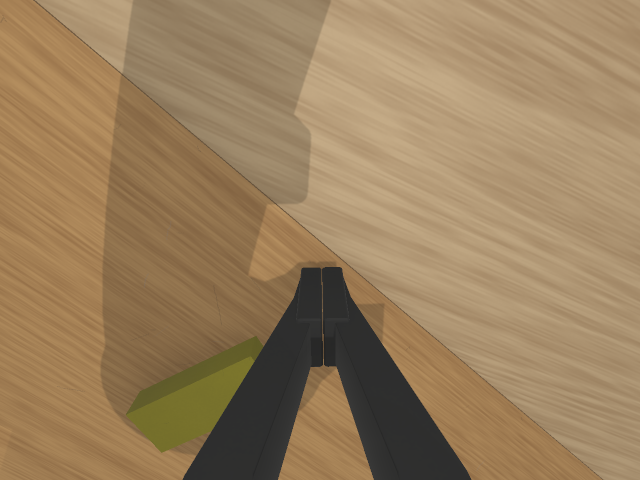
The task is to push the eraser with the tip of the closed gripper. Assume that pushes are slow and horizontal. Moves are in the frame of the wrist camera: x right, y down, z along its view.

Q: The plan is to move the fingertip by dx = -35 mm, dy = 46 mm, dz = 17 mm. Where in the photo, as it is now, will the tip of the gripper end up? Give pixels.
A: [237, 394]

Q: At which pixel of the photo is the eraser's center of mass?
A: [208, 395]

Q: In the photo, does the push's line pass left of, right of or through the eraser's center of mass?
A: Right of it

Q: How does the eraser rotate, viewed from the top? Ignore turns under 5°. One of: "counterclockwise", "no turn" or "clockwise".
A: clockwise
